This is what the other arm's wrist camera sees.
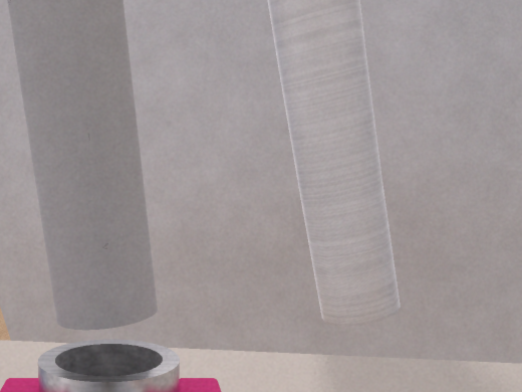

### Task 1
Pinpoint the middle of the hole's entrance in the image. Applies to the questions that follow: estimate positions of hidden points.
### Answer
(109, 358)
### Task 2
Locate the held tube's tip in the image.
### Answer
(107, 314)
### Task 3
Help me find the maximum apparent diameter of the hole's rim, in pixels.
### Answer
107 px
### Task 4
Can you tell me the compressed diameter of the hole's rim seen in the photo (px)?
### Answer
32 px
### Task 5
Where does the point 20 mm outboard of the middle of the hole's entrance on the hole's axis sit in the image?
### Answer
(107, 227)
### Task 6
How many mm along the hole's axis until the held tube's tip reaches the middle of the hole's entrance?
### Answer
5 mm
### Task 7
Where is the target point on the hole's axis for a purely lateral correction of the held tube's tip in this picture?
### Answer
(108, 324)
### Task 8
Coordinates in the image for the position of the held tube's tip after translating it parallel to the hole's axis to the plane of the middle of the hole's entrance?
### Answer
(107, 347)
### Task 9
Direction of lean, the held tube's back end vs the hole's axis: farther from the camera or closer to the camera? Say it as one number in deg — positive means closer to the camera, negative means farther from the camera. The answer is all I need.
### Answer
+1
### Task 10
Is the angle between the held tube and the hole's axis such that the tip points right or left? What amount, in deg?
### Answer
Right, 7 degrees
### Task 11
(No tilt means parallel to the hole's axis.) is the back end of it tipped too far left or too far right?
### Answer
left
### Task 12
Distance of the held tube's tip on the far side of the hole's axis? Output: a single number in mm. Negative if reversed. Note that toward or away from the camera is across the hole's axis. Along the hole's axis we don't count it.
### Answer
+6
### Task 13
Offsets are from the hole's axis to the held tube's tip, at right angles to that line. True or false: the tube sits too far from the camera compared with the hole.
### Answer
True
